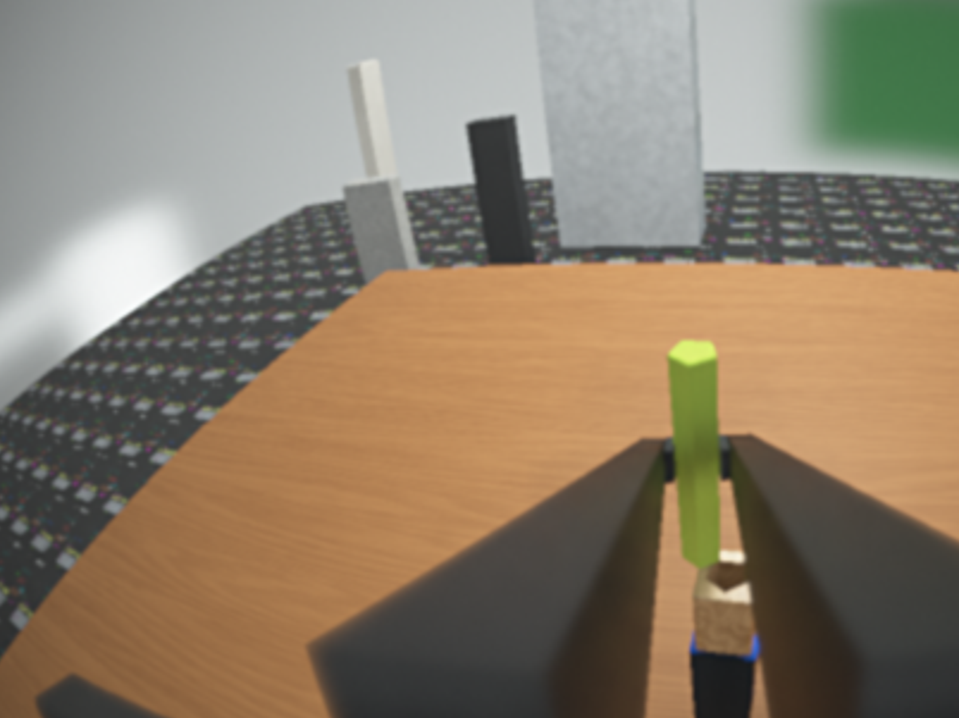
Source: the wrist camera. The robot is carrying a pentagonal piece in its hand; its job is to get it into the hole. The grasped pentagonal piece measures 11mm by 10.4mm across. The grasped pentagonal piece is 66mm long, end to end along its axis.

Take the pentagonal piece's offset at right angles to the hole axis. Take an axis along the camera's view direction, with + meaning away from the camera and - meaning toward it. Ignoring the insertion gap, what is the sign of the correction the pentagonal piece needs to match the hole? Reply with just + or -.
-
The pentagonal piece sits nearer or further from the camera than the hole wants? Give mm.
Further, 7.3 mm.
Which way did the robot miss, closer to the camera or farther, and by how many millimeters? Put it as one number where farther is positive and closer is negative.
+7.3 mm
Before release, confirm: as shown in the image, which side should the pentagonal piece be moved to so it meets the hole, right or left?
Right
